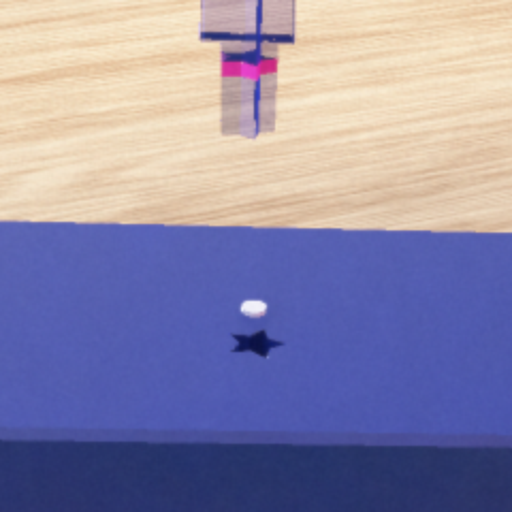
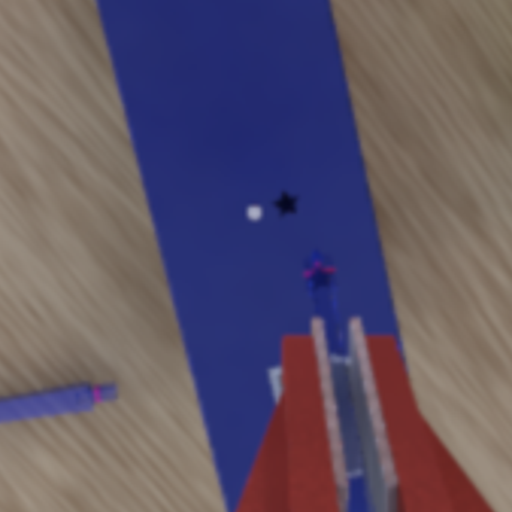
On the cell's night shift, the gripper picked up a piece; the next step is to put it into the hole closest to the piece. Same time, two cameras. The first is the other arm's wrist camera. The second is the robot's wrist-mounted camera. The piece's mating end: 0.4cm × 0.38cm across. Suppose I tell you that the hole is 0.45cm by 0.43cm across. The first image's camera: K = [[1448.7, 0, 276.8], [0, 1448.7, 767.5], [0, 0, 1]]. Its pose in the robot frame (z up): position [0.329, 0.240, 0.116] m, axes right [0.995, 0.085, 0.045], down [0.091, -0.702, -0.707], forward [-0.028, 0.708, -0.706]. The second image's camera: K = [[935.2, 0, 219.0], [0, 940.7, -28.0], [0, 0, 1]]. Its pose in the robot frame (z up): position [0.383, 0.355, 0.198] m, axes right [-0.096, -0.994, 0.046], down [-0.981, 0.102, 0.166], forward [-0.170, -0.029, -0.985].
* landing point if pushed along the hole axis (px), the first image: (238, 356)
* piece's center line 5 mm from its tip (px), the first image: (246, 53)
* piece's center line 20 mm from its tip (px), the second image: (331, 343)
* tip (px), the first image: (244, 130)
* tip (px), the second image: (317, 260)
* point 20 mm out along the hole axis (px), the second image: (303, 264)
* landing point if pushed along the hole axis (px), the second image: (301, 209)

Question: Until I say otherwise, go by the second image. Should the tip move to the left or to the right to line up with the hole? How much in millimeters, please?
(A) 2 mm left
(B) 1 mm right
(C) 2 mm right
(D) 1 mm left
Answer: A

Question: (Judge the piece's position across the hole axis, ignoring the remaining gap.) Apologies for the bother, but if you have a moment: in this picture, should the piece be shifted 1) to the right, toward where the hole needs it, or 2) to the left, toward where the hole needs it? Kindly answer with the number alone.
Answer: 2

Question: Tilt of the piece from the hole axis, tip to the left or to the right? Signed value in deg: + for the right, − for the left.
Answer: 4

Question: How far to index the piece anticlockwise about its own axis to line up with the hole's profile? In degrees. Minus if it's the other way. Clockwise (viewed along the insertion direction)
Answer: 0
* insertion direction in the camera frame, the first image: [-0.04, 0.71, 0.71]
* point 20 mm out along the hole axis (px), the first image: (265, 78)
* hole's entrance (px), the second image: (286, 204)

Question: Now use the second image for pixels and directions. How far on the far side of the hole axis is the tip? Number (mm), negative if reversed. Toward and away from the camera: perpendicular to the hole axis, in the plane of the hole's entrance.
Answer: 2

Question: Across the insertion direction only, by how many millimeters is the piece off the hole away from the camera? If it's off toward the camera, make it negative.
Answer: +2 mm
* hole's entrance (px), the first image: (255, 342)

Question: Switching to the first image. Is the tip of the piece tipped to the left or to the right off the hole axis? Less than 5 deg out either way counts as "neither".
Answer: neither
